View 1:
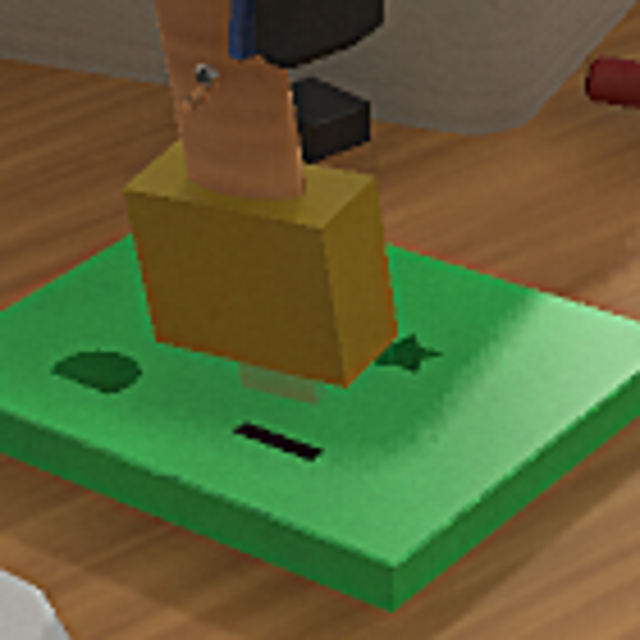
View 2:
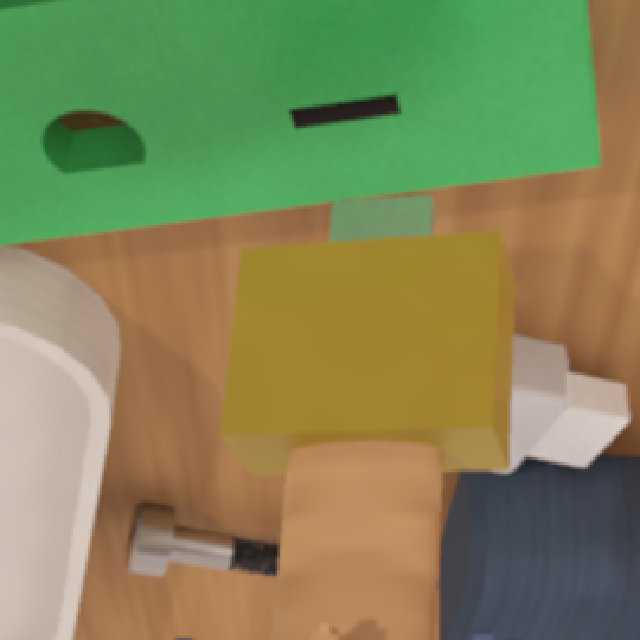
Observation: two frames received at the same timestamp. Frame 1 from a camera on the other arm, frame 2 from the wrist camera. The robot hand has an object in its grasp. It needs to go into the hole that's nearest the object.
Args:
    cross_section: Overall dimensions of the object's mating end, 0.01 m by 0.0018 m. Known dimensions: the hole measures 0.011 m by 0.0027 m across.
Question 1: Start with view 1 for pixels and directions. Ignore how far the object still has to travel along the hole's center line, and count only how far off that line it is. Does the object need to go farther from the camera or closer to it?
Farther from the camera, by 5.0 mm.
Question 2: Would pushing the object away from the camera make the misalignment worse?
No
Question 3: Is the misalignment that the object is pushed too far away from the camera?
No
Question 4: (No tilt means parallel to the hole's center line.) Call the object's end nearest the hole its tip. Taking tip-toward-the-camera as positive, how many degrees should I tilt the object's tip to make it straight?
5 degrees
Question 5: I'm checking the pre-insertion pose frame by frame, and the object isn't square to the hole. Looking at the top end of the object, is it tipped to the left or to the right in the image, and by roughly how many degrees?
To the left, about 9°
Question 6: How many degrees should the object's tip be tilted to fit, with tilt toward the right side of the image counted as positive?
-9°
